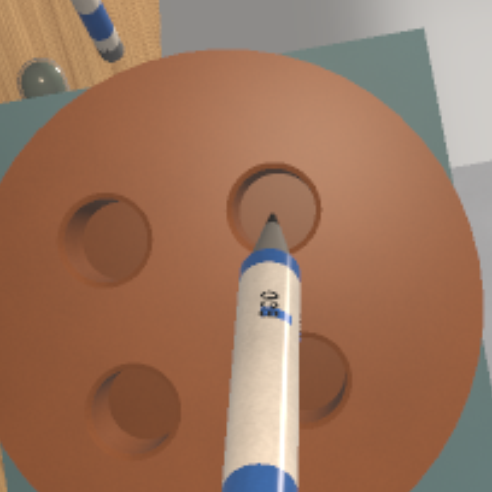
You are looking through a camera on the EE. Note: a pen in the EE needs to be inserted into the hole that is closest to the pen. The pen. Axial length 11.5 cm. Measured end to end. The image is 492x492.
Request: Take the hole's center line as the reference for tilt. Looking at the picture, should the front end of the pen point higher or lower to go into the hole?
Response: lower
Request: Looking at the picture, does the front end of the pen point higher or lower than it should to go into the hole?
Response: higher
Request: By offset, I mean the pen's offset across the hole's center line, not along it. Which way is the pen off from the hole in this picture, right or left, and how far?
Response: Right, 1 mm
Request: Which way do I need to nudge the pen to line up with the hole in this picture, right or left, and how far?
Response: Left, 1 mm
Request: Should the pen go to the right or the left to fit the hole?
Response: It should go to the left.
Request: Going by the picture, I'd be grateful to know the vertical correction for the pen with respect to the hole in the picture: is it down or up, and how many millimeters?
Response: Up, 2 mm
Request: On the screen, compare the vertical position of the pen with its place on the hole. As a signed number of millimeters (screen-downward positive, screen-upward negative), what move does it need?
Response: -2 mm
